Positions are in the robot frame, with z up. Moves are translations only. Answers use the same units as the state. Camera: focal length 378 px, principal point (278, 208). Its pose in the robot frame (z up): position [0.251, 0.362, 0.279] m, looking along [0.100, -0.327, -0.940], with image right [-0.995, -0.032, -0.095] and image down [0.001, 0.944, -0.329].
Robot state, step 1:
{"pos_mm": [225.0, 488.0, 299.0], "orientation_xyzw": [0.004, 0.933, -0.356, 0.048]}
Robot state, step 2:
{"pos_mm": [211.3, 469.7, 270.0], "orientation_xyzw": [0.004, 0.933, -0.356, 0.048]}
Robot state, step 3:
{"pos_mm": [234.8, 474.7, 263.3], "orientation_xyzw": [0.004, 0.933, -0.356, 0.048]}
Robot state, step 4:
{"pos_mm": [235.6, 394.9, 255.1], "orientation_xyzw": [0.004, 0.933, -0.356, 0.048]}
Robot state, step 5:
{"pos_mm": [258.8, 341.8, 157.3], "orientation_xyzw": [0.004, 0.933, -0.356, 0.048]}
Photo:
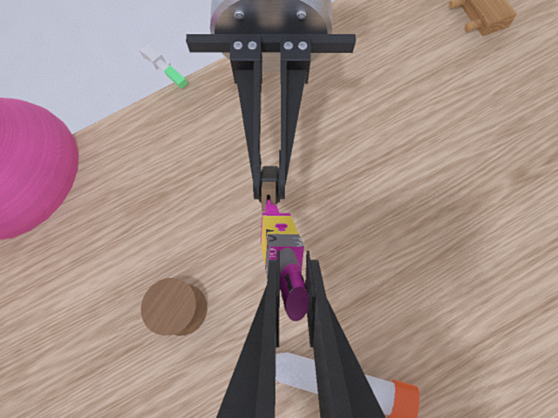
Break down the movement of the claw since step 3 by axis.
[24.0, -132.9, -106.0]

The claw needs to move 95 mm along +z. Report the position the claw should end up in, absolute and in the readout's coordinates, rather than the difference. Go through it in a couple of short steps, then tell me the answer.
Now at [258.8, 341.8, 157.3]
Move by [0.0, 0.0, 95.0]
x: 258.8 + 0.0 = 258.8
y: 341.8 + 0.0 = 341.8
z: 157.3 + 95.0 = 252.3
So: [258.8, 341.8, 252.3]
